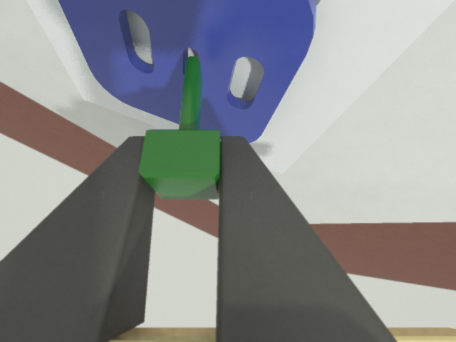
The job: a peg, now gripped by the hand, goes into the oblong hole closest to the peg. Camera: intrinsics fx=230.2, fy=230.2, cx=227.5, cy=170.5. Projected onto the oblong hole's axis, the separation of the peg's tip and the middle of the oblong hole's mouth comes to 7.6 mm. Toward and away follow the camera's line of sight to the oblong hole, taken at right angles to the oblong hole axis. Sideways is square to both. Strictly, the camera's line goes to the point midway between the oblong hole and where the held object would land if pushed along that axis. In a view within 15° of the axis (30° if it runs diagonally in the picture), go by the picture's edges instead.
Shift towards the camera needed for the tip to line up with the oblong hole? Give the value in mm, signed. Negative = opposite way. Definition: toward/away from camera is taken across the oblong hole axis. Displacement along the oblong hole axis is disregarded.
-6.5

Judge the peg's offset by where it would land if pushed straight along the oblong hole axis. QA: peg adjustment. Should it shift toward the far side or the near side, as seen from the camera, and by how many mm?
Far side, 6.5 mm

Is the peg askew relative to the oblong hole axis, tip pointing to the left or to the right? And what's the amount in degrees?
left, 16.6°

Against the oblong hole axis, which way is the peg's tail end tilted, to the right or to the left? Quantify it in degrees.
right, 16.6°

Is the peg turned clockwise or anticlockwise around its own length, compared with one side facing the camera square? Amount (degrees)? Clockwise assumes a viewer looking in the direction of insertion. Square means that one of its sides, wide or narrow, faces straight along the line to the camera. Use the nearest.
anticlockwise, 11.1°

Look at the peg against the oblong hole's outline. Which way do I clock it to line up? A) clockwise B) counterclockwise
A

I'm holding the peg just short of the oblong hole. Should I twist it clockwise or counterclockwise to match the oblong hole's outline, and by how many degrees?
Clockwise, 10.1 degrees.

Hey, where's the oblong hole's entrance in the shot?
(191, 66)

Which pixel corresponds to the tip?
(194, 72)

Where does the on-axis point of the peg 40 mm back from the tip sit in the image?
(185, 181)

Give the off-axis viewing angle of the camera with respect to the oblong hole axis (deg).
45.8°

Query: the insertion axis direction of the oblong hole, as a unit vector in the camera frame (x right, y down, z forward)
[0.31, -0.85, 0.44]

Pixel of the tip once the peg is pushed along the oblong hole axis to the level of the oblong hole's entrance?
(202, 58)

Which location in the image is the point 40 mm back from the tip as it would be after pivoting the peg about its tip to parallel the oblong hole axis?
(138, 172)
